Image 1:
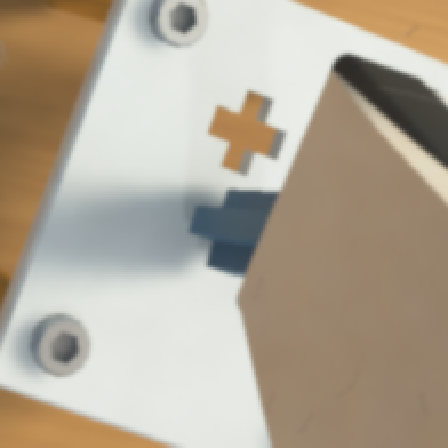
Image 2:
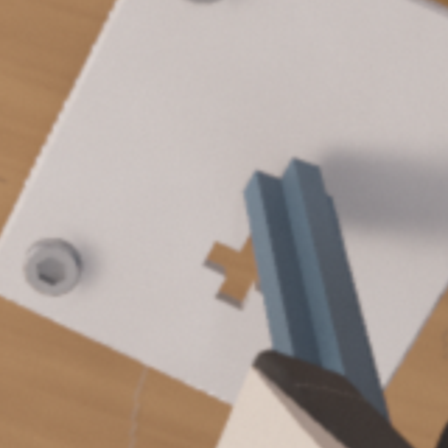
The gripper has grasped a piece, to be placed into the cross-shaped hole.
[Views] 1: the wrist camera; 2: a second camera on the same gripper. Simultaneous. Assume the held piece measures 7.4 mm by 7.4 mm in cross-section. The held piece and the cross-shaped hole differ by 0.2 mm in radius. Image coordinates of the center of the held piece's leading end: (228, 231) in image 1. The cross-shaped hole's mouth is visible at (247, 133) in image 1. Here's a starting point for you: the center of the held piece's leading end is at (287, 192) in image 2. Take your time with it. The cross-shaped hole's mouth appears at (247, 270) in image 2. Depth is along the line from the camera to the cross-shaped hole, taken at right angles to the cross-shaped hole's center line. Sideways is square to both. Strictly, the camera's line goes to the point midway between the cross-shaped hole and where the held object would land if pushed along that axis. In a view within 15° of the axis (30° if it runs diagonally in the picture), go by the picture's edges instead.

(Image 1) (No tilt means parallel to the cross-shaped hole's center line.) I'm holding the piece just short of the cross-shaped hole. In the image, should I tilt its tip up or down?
Up
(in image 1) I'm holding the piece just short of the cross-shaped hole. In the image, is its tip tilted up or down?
Down
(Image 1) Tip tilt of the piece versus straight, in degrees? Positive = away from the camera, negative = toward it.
+10°
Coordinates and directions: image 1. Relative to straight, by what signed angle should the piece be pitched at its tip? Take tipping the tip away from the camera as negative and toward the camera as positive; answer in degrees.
+10°
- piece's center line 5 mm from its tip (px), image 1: (246, 233)
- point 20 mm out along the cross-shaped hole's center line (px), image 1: (354, 172)
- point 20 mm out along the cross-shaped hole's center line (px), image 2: (246, 368)
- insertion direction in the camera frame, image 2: [0.24, -0.30, 0.92]
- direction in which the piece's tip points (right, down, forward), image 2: [0.12, -0.47, 0.87]
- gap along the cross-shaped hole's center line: 1.8 mm
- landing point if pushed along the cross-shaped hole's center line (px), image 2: (286, 185)
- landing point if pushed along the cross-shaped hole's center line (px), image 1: (220, 227)
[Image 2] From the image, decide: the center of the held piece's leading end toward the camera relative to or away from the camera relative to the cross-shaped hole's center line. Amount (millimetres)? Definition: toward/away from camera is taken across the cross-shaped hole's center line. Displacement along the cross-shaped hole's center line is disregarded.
8.4 mm toward
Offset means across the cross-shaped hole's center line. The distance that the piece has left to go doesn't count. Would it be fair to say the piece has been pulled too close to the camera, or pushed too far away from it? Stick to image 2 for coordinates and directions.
pulled
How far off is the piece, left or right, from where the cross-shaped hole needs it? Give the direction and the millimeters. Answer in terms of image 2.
3.7 mm right
